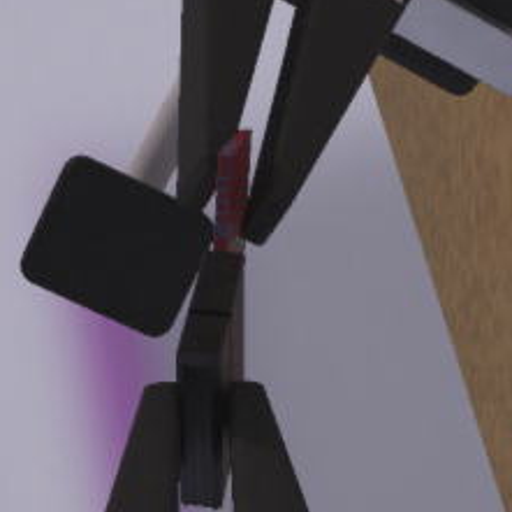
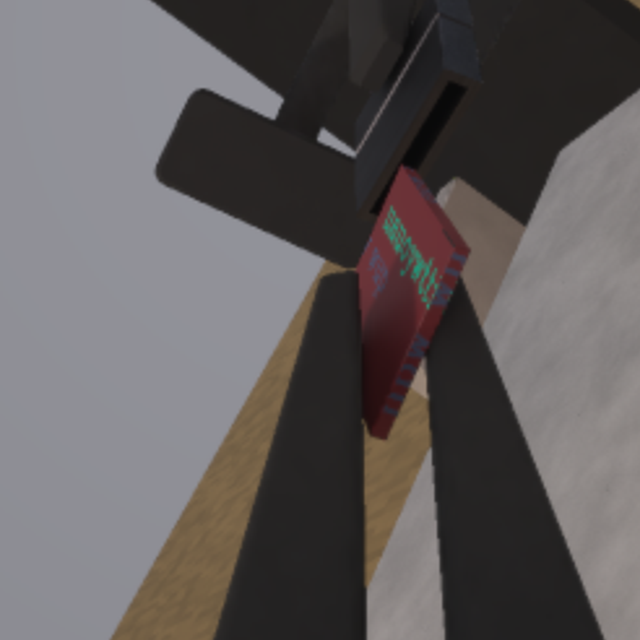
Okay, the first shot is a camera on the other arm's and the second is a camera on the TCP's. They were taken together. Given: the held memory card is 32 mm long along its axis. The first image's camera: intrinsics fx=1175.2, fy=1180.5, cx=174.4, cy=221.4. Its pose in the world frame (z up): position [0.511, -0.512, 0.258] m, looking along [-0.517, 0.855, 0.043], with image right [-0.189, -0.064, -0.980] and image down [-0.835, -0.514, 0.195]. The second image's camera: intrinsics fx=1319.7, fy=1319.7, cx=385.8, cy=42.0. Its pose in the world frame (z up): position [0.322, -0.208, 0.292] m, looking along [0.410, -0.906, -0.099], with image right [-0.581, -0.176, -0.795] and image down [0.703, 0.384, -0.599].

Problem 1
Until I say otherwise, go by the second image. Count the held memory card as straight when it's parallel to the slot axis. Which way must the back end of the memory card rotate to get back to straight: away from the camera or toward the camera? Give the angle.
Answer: Away from the camera, 20°

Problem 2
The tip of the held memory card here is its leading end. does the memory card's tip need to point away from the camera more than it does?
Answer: no

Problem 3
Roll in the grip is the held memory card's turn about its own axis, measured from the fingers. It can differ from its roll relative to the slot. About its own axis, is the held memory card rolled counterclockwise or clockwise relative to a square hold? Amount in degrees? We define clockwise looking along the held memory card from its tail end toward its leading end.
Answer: clockwise, 26°

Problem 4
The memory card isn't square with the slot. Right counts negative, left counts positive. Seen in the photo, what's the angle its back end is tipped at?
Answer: -9°

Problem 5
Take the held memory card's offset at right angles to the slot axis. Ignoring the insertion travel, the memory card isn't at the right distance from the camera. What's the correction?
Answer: Bring it closer to the camera.

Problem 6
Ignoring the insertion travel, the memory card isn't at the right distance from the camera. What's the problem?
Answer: It's too far from the camera.
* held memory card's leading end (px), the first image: (220, 231)
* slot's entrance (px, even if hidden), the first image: (224, 327)
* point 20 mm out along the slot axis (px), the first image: (242, 251)
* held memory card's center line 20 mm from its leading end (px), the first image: (235, 207)
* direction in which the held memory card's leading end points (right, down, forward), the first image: [-0.16, 0.20, -0.97]
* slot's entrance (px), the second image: (417, 152)
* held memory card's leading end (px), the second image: (373, 247)
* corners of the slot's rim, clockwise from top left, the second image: (449, 80), (468, 88), (387, 219), (369, 212)
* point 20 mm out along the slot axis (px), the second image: (424, 246)
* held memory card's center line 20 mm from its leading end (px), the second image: (400, 303)
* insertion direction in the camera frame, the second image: [-0.03, -0.52, 0.85]
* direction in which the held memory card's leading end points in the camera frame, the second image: [-0.17, -0.19, 0.97]
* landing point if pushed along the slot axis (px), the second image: (371, 198)
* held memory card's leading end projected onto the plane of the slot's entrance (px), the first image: (209, 272)
